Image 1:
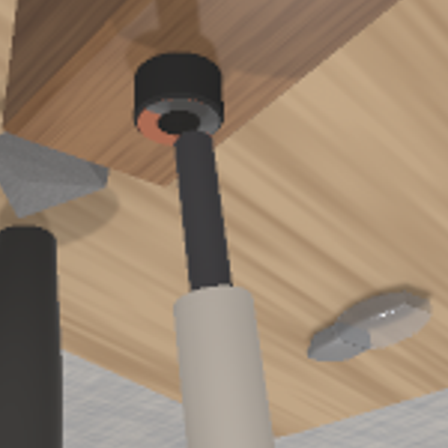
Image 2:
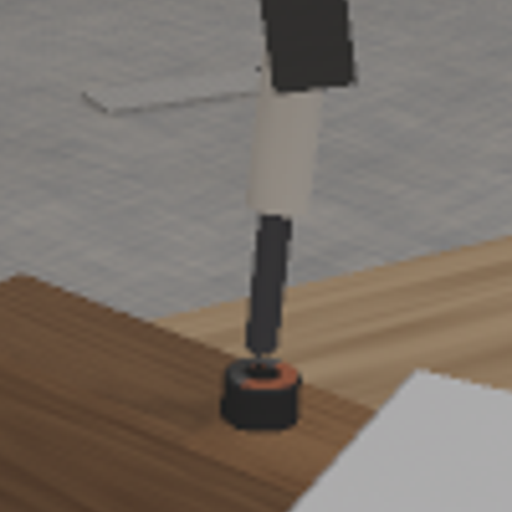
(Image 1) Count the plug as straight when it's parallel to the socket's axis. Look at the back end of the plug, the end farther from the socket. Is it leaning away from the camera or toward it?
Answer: Away
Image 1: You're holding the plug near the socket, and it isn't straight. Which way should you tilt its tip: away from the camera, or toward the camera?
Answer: away
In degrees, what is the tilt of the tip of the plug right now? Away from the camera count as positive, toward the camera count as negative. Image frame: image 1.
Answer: -3°
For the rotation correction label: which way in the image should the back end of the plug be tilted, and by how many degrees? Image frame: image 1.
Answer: Left, 5°
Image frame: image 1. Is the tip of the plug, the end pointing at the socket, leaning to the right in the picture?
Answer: No
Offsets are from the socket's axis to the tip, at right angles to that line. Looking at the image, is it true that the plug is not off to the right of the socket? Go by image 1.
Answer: No
